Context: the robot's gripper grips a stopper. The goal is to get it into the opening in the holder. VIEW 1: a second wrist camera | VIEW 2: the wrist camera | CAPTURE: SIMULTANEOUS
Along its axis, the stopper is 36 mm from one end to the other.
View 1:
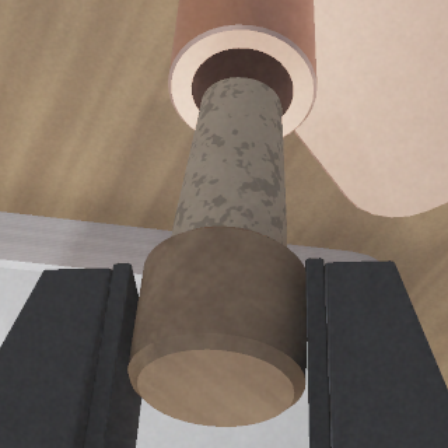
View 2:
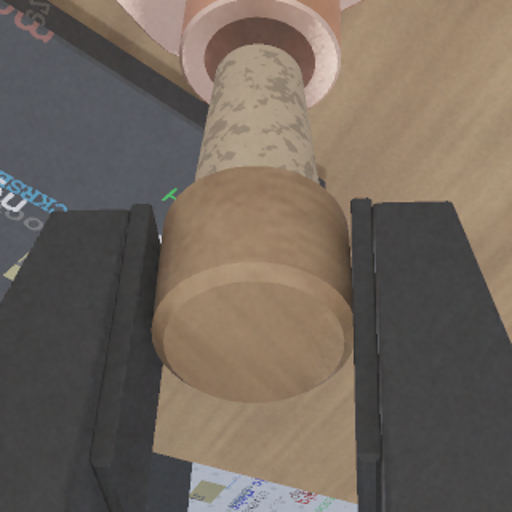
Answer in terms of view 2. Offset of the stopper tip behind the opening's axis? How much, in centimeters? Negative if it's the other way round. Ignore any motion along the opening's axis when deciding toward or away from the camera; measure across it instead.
0.0
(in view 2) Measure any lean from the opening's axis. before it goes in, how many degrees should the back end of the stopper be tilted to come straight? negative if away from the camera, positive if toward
-6.1°
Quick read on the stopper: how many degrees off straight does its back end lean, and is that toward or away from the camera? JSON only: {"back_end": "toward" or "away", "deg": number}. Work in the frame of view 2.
{"back_end": "toward", "deg": 6.1}
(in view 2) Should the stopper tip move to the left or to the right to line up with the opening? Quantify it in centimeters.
0.0 cm
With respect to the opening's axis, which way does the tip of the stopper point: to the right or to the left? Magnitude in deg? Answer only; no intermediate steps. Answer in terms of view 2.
1.6 deg left
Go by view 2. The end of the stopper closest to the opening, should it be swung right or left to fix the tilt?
It should be swung right.
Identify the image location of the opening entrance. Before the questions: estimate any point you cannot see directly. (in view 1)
(242, 91)
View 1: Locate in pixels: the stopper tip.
(241, 107)
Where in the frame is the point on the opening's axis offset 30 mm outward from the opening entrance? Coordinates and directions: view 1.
(233, 287)
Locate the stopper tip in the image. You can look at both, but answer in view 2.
(258, 81)
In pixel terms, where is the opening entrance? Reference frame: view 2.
(259, 62)
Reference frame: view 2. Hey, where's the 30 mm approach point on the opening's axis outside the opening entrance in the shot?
(245, 284)
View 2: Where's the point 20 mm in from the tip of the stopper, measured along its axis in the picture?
(256, 208)
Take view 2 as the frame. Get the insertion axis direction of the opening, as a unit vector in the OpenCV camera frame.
[0.01, -0.73, 0.68]
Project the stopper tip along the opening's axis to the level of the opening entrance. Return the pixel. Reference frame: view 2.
(260, 62)
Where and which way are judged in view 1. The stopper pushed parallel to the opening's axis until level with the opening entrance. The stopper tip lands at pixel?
(242, 91)
